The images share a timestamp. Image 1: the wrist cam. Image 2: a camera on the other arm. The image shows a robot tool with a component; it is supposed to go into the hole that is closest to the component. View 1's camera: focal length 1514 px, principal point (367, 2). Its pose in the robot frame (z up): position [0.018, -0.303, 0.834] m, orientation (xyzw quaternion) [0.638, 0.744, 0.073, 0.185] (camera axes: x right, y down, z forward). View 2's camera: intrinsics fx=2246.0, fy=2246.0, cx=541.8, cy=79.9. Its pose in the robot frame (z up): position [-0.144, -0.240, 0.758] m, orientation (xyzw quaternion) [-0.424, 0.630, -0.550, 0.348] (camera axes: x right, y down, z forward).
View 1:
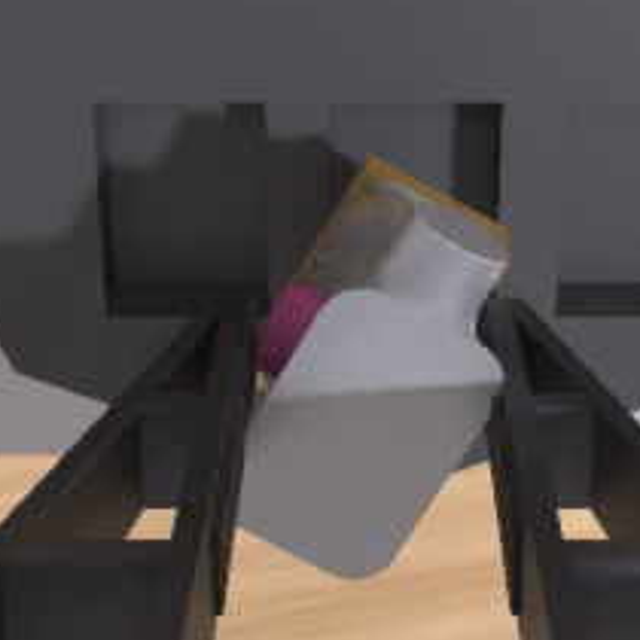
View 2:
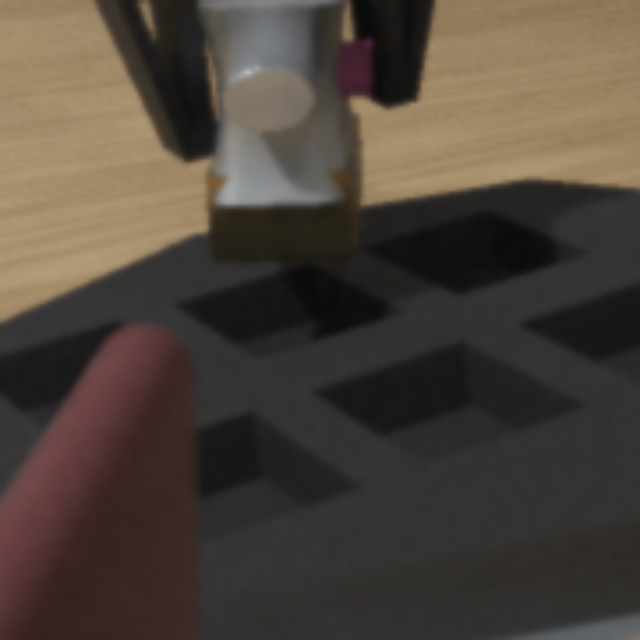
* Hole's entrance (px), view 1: (414, 212)
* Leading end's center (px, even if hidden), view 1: (382, 277)
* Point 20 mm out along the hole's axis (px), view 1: (420, 313)
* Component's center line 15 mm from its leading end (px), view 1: (370, 351)
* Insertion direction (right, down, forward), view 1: [0.00, -0.35, 0.94]
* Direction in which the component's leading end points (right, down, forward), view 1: [0.08, -0.29, 0.95]
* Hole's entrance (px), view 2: (286, 308)
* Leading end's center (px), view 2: (291, 229)
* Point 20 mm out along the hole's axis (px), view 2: (258, 142)
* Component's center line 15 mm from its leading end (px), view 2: (283, 105)
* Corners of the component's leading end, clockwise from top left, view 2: (234, 202), (360, 197), (351, 259), (215, 264)
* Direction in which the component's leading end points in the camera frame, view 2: [0.03, 0.97, 0.26]
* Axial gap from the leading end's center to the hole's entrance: 7.9 mm
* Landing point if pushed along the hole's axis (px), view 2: (301, 293)
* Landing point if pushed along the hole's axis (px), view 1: (381, 239)

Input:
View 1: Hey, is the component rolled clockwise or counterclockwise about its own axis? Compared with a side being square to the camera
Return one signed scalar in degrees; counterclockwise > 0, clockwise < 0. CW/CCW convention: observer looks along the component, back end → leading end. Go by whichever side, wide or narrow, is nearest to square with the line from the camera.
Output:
-21

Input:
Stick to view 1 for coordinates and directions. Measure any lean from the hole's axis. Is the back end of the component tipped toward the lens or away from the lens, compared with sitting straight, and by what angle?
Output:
Toward the lens, 4°

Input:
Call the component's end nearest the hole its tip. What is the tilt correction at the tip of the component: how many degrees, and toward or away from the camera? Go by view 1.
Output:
4° toward the camera

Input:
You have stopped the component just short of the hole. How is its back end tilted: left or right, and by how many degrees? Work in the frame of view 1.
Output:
Left, 5°

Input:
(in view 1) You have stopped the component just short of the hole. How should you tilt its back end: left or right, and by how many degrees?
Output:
Right, 5°

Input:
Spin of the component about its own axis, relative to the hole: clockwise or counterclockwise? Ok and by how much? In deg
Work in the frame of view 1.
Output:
29° clockwise

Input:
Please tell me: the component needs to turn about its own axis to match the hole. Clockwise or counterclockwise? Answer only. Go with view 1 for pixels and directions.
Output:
Counterclockwise

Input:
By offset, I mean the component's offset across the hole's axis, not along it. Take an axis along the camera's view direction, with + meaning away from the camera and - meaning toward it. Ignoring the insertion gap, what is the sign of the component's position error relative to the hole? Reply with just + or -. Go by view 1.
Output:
+

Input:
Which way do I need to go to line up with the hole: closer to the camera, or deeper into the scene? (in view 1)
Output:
Closer to the camera.

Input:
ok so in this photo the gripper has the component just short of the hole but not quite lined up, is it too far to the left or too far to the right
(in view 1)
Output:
too far to the left

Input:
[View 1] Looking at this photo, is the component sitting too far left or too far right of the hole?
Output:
It's sitting too far left.

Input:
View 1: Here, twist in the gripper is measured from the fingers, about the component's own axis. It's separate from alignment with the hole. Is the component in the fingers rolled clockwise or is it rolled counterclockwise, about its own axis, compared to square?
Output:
Clockwise

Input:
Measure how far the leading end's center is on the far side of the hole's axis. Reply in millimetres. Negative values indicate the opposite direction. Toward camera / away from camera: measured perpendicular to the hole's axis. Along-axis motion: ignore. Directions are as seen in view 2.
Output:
4.3
